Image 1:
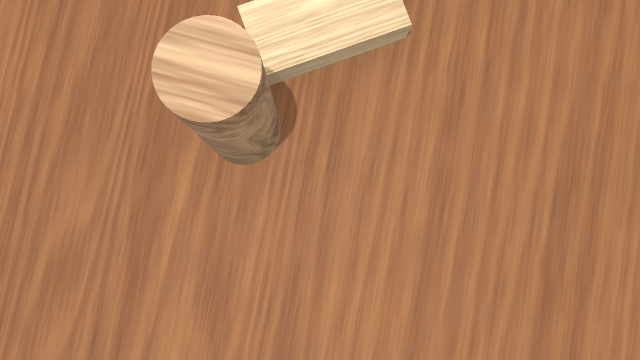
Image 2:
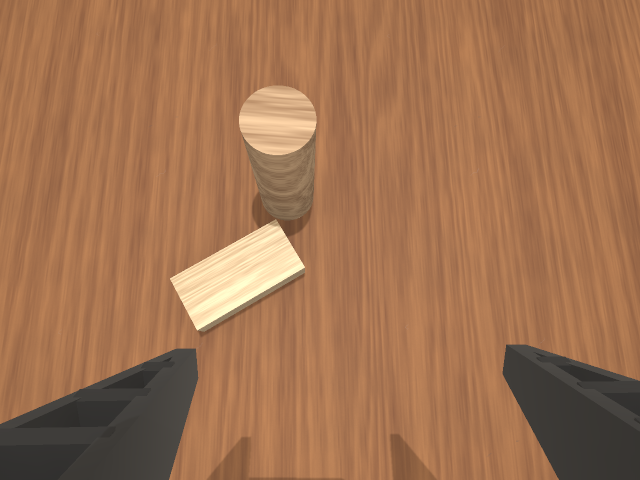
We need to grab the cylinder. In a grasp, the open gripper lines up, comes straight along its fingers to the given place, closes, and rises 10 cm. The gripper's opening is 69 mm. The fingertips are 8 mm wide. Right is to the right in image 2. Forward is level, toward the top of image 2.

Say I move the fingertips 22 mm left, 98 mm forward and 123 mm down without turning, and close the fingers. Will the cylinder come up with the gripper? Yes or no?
No

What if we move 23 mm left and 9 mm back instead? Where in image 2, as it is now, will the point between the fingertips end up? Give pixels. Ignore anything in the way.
(246, 402)

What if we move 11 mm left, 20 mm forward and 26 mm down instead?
(303, 290)

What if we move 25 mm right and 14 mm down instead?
(442, 360)

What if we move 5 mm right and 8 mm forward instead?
(372, 323)

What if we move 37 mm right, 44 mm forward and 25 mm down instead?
(461, 210)

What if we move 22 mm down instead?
(344, 359)
